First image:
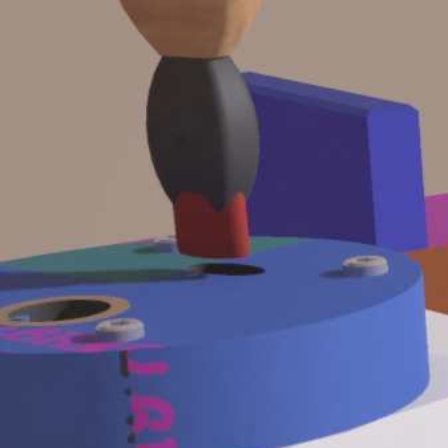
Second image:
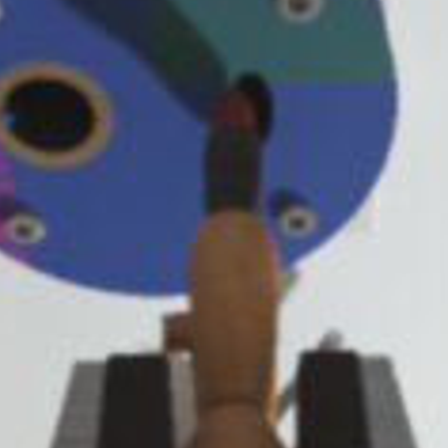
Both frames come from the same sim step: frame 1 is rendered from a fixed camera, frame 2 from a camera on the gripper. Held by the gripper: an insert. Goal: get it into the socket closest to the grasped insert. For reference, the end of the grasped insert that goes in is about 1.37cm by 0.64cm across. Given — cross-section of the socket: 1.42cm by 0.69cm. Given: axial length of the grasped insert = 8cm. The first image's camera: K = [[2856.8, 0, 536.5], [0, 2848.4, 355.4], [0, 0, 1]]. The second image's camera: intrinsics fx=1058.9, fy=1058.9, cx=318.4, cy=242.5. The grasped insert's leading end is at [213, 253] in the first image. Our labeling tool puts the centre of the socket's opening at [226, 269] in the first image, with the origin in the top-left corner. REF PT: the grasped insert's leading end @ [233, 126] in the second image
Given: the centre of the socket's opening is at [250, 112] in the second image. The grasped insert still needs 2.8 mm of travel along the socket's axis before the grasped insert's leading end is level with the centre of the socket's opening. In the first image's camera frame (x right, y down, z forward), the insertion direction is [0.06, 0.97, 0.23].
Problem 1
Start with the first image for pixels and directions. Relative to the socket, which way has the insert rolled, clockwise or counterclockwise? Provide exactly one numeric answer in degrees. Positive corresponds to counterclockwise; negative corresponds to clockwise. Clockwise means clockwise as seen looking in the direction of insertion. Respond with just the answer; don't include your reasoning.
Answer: -1
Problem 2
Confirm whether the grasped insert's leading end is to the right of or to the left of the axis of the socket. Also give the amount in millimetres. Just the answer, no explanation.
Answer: Left, 1.7 mm
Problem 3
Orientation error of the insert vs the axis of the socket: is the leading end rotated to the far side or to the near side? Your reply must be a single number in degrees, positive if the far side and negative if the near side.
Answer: 0
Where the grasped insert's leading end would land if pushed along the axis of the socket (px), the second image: [232, 115]
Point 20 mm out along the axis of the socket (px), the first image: [214, 128]
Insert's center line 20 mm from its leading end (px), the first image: [200, 111]
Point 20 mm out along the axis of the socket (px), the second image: [253, 195]
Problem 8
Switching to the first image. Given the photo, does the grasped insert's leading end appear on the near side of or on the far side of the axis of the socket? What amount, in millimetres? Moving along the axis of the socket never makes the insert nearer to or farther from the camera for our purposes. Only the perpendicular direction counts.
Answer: Near side, 2.2 mm
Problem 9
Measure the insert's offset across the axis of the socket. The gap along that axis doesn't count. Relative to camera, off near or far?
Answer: Near
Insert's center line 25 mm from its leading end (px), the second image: [233, 235]
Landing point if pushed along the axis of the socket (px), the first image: [215, 273]
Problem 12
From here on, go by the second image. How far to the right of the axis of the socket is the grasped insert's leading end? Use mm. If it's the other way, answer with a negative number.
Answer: -2.7
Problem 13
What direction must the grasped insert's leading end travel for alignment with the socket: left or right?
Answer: Right
